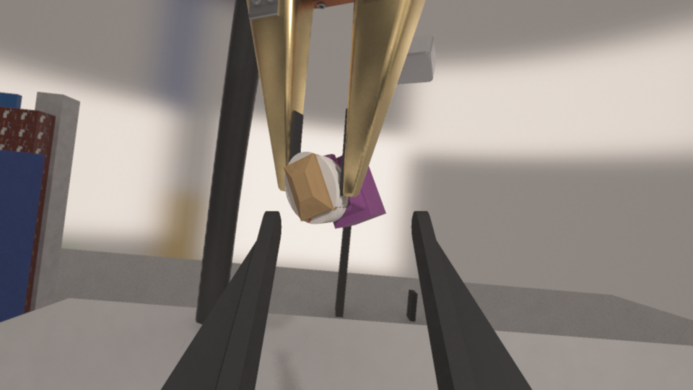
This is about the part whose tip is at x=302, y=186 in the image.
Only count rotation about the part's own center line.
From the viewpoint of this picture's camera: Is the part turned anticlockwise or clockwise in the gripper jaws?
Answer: anticlockwise
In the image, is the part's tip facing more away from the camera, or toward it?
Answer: toward
